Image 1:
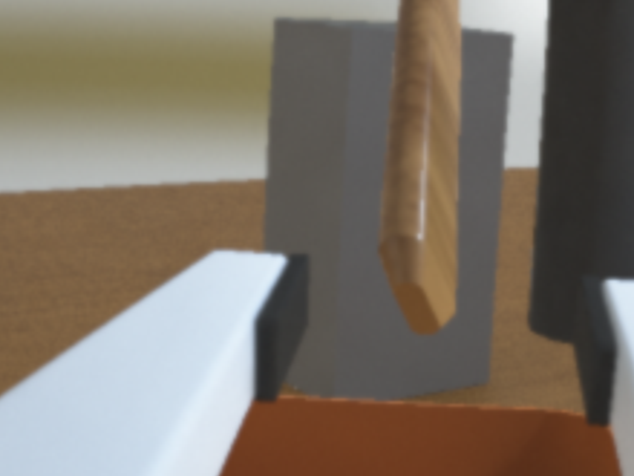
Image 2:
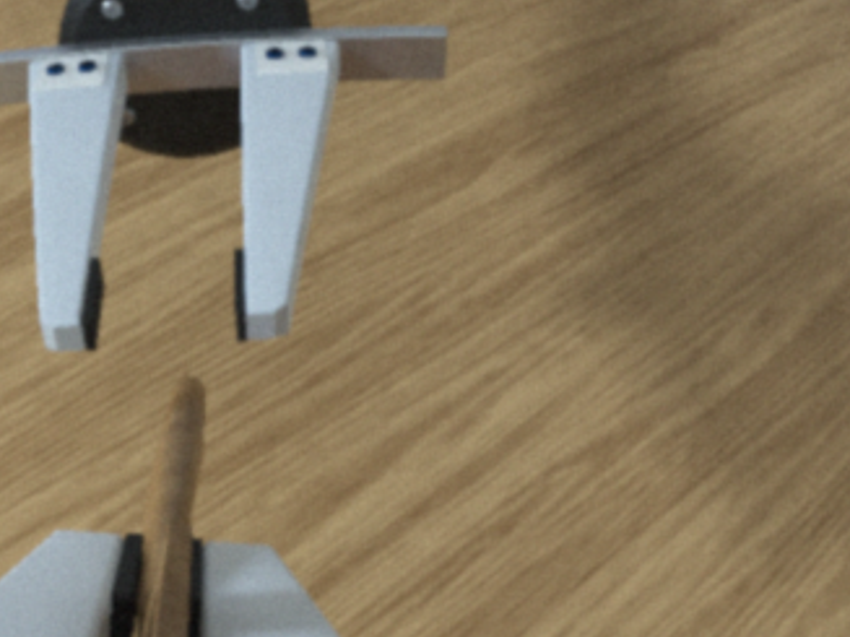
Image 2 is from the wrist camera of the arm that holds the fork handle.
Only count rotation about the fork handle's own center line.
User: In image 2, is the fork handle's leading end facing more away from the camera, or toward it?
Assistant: Away
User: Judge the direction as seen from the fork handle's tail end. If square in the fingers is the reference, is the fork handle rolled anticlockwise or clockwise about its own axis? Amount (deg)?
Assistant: 10 deg clockwise
